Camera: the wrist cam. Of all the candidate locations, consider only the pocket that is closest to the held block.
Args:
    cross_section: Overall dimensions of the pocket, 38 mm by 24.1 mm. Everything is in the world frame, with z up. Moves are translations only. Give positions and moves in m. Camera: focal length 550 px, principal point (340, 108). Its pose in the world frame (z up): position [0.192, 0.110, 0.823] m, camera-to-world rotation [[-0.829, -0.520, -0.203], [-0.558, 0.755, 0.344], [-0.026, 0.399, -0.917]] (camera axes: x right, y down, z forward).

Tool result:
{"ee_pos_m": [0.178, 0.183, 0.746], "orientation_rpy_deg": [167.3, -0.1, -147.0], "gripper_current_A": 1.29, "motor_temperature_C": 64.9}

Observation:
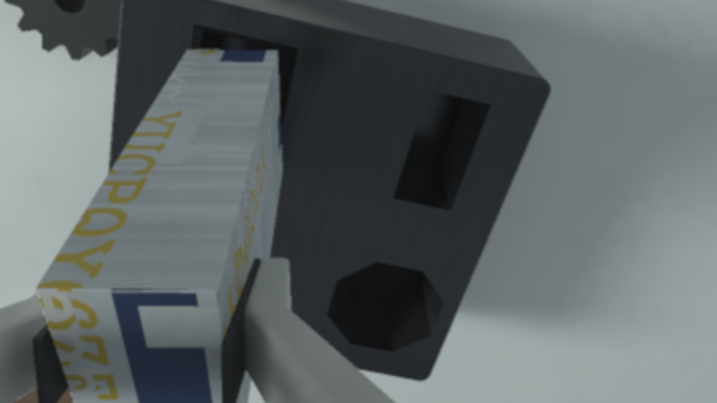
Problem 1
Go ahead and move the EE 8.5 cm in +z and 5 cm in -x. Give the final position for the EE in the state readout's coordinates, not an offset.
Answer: [0.128, 0.183, 0.831]
